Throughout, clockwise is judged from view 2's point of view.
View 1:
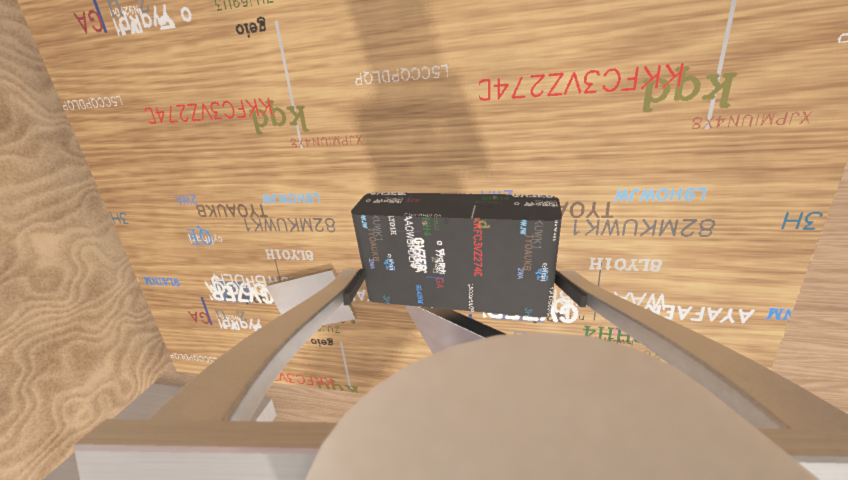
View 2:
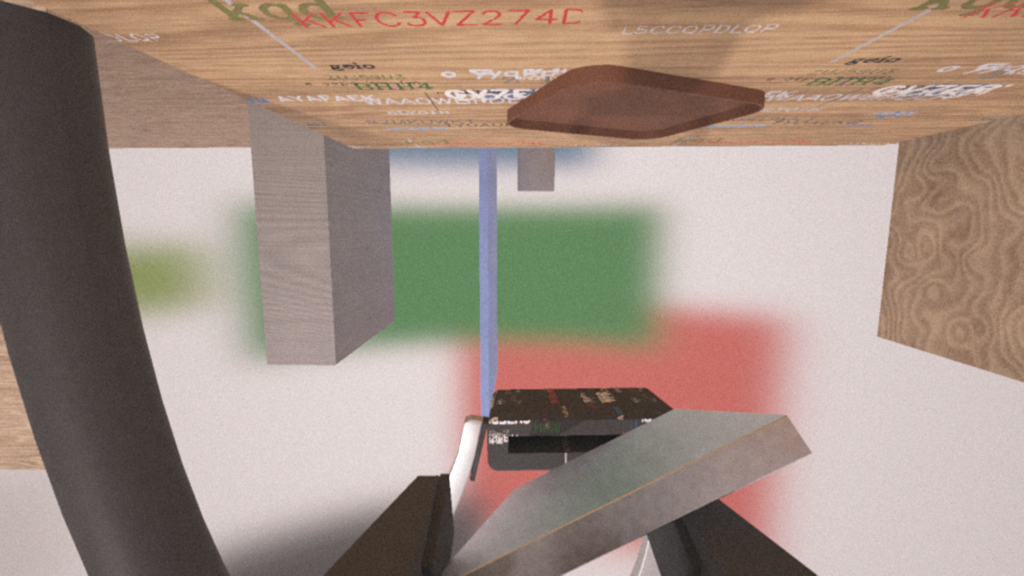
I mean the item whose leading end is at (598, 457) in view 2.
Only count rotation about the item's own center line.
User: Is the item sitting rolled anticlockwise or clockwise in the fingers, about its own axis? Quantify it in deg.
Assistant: 25° anticlockwise
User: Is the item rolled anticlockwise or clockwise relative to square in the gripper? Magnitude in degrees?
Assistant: 25° anticlockwise
